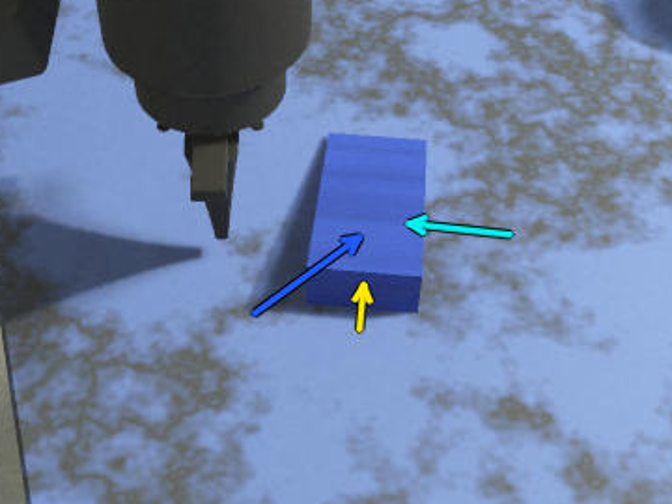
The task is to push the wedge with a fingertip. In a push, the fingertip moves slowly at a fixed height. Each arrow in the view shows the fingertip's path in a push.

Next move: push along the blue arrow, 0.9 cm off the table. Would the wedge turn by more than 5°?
Yes
